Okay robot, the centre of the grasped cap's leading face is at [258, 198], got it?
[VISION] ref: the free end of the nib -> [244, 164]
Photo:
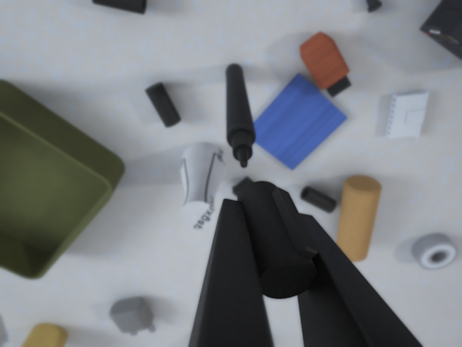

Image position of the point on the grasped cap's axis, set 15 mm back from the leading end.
[271, 235]
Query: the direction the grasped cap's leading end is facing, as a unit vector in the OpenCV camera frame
[-0.14, -0.54, 0.83]
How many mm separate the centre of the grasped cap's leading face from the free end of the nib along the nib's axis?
15 mm
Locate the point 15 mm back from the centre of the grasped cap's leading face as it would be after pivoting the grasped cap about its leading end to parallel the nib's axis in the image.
[264, 234]
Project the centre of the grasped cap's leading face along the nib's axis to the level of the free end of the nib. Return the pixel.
[254, 171]
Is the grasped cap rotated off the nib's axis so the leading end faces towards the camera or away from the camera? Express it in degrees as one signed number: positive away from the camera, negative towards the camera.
-3
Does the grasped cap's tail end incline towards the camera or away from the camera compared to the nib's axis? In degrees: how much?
away, 3 degrees
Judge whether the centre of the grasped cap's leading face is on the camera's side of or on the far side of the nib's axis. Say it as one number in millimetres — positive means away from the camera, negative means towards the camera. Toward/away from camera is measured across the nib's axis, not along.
3
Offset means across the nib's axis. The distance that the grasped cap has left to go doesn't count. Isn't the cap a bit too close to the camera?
No
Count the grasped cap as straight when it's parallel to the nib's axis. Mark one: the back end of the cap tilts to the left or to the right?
right
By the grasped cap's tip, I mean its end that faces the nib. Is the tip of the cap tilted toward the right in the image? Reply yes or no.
no
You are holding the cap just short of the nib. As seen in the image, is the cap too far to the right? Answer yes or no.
Yes
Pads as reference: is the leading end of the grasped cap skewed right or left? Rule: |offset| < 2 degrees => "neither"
left
